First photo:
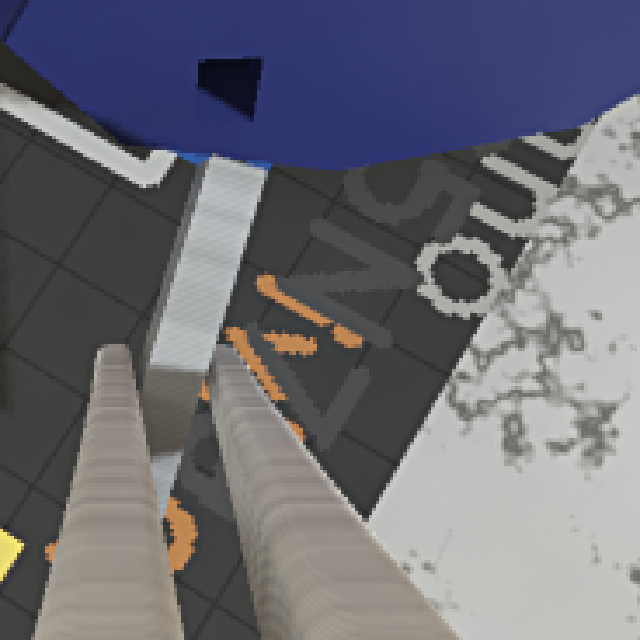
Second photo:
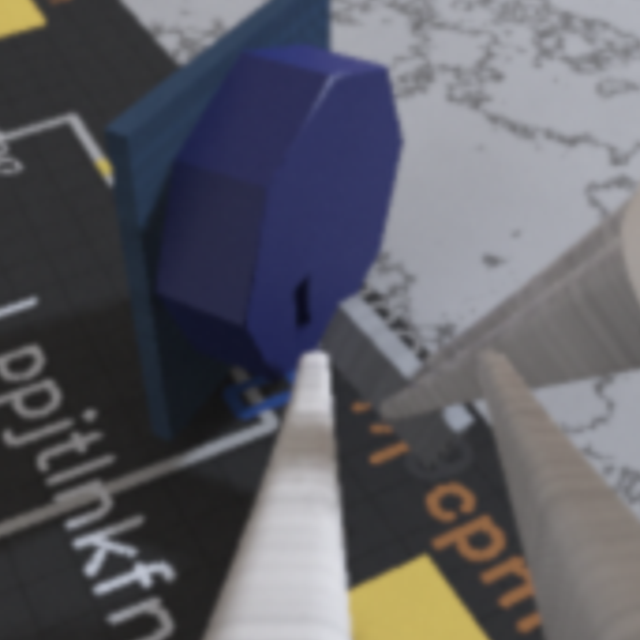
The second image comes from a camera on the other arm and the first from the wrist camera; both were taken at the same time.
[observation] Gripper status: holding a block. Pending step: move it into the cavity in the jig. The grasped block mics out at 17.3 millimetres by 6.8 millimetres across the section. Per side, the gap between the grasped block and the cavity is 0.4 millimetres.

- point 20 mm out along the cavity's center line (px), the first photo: [235, 242]
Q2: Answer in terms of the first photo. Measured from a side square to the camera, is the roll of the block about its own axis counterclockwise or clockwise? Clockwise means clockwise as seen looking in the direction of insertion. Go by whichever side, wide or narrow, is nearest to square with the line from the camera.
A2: clockwise
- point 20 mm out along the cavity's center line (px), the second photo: [371, 332]
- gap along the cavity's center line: 10.1 mm
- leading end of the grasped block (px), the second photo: [336, 319]
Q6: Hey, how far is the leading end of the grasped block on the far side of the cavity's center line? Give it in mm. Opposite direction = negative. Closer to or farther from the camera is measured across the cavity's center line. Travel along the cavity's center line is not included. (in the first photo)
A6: 0.0
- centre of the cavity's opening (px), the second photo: [302, 307]
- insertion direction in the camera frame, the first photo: [0.00, -0.95, 0.30]
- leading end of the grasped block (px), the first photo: [231, 166]
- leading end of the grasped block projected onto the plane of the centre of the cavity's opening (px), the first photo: [227, 92]
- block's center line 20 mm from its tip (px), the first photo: [184, 320]
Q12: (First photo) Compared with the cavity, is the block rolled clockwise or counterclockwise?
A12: clockwise
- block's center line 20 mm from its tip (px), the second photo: [388, 376]
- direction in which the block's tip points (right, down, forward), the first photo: [0.28, -0.96, -0.04]
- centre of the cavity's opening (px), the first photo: [227, 92]
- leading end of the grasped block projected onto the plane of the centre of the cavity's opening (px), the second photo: [302, 307]
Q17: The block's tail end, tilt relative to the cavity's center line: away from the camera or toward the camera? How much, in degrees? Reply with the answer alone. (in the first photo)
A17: 17° away
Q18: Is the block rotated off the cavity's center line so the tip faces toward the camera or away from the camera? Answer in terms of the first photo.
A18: toward
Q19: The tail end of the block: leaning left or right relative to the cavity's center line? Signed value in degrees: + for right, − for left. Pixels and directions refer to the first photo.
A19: -19
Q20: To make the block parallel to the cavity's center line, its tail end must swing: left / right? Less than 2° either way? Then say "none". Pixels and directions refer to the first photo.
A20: right
